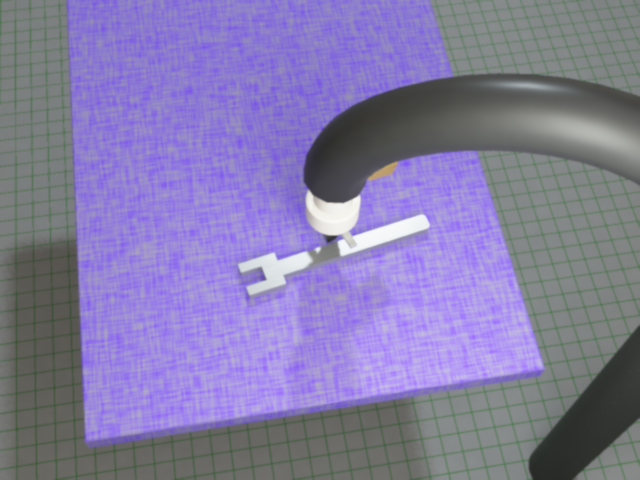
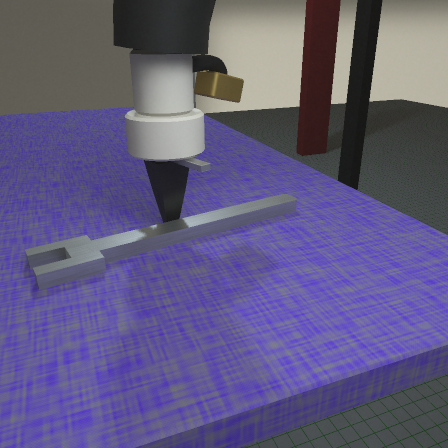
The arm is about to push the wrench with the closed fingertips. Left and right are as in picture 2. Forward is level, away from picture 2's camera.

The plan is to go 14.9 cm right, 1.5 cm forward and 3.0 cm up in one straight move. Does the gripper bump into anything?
Yes
